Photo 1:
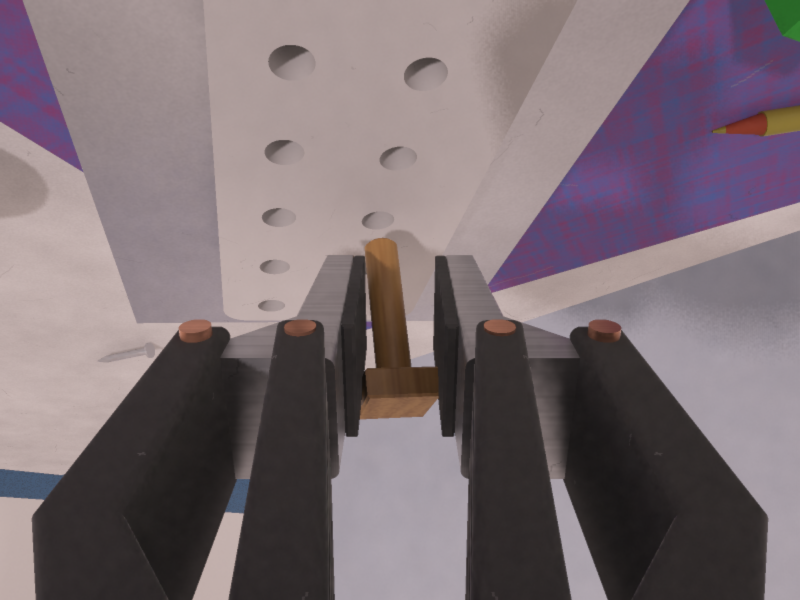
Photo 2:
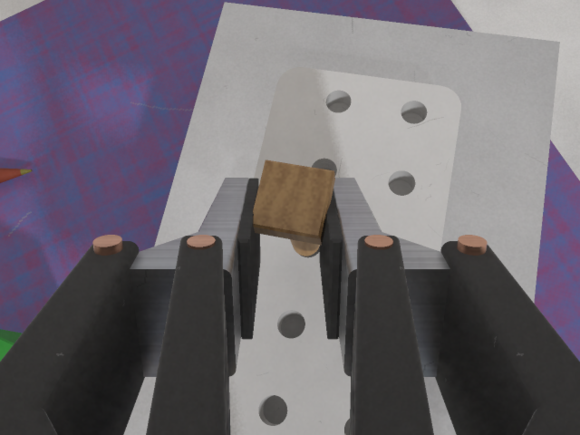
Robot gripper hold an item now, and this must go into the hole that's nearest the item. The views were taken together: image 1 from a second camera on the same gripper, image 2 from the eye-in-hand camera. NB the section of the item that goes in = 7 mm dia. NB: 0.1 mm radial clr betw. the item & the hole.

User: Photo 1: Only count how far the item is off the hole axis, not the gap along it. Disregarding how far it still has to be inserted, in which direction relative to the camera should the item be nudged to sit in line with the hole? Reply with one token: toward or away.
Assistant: away

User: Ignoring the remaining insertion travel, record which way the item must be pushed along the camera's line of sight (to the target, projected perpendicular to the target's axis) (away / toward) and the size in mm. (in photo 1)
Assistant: Away, 1 mm
